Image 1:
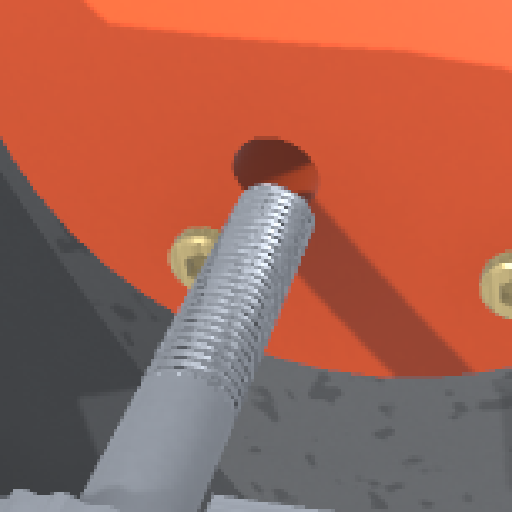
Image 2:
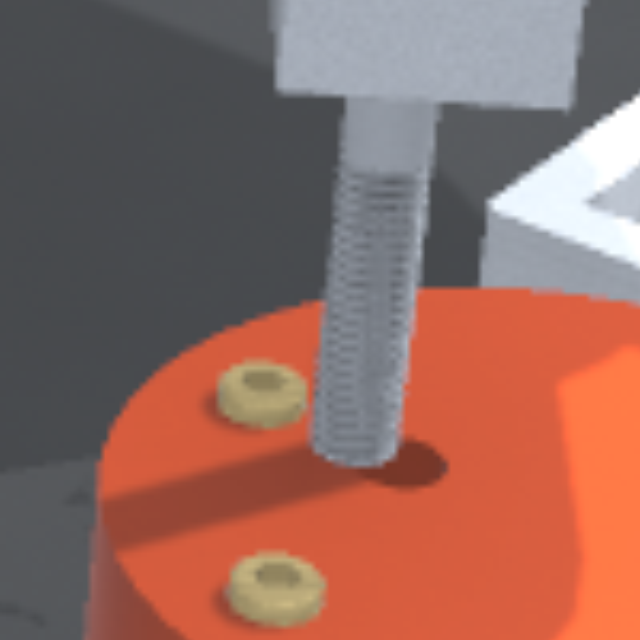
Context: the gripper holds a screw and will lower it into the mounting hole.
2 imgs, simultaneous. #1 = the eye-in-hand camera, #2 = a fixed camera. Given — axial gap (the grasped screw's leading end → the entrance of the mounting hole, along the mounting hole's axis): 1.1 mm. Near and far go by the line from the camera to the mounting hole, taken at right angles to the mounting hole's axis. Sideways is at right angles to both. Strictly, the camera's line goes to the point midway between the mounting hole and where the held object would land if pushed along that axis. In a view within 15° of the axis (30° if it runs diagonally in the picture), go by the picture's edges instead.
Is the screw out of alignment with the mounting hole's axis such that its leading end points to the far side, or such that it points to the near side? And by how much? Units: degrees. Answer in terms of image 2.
0°
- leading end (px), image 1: (276, 214)
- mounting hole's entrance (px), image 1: (275, 174)
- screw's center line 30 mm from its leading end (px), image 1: (144, 494)
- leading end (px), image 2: (353, 444)
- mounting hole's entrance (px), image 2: (397, 462)
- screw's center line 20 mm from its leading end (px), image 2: (383, 179)
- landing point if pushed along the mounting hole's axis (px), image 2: (351, 458)
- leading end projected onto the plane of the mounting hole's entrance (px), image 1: (279, 207)
